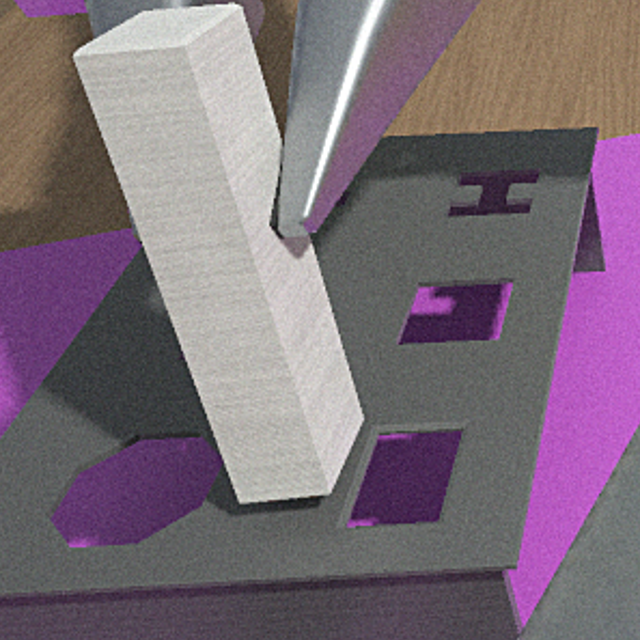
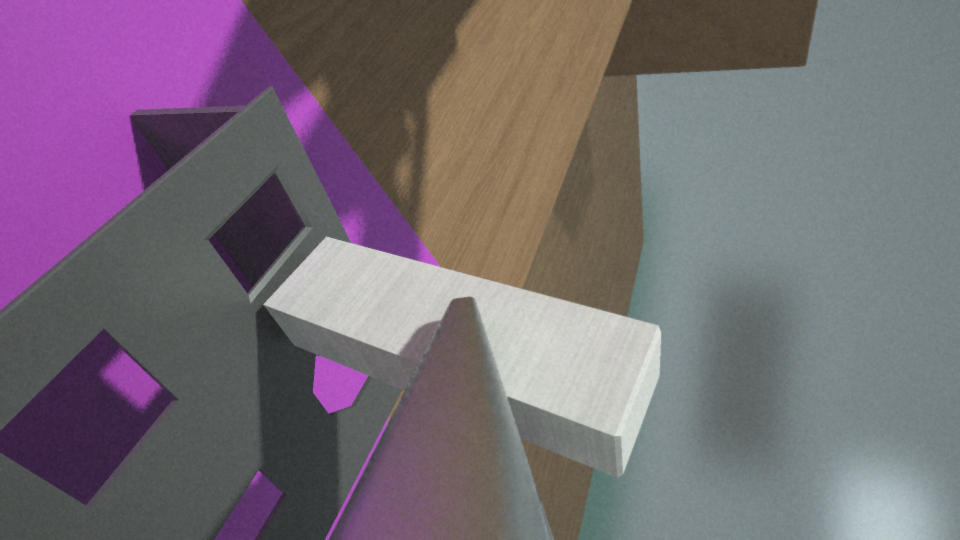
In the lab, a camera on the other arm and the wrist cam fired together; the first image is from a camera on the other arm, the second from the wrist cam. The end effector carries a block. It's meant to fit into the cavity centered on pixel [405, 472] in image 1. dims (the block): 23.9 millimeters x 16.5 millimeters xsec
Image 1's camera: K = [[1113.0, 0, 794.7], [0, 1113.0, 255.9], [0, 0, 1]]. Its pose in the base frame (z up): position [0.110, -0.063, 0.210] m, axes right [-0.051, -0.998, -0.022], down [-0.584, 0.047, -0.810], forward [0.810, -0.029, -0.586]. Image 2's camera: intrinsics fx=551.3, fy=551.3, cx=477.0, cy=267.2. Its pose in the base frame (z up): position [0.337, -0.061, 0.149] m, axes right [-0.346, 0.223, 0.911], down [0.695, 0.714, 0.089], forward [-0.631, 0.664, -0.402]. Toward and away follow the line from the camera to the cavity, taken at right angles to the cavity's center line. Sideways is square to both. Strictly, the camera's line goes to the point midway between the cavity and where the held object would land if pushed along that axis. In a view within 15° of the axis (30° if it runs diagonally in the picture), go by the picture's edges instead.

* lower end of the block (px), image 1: (306, 462)
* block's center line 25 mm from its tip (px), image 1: (269, 353)
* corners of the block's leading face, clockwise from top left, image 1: (285, 432), (359, 425), (328, 495), (247, 503)
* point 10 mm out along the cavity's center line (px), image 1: (394, 435)
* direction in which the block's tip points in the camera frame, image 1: [0.07, 0.89, 0.46]
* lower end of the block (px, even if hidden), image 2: (308, 289)
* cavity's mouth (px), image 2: (264, 233)
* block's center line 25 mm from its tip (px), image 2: (383, 315)
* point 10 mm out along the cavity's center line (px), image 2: (297, 235)
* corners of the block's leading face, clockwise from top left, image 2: (323, 240), (344, 278), (292, 340), (264, 303)
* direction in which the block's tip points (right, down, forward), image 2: [-0.86, -0.22, 0.47]
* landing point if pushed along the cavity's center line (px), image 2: (297, 288)
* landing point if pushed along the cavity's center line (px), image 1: (311, 474)
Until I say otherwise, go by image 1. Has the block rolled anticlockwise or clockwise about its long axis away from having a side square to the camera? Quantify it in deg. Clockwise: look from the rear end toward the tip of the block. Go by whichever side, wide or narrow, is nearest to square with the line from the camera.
clockwise, 26.0°
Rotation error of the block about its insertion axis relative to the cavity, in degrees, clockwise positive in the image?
-2.3
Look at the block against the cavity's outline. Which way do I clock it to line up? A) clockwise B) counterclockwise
A
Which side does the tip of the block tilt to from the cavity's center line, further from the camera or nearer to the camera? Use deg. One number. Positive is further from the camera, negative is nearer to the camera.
-8.8
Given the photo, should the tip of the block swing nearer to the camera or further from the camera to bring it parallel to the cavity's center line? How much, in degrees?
further, 8.8°
